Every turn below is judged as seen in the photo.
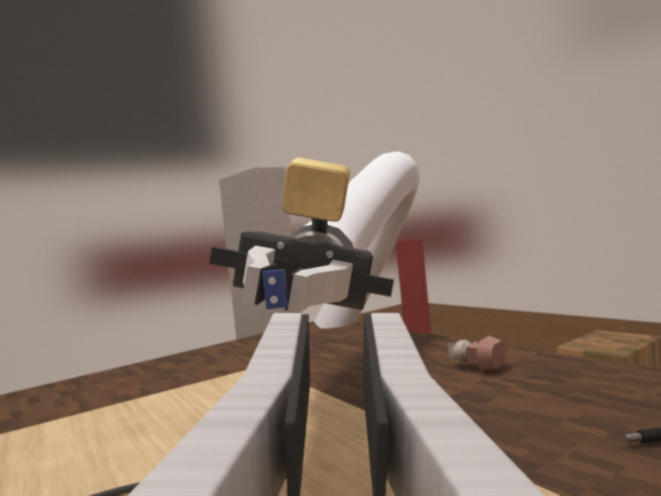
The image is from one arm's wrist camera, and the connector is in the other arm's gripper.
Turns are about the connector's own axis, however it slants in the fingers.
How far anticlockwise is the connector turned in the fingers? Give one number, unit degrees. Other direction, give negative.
16.5
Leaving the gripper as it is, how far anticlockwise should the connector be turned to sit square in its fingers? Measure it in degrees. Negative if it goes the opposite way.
-16.5
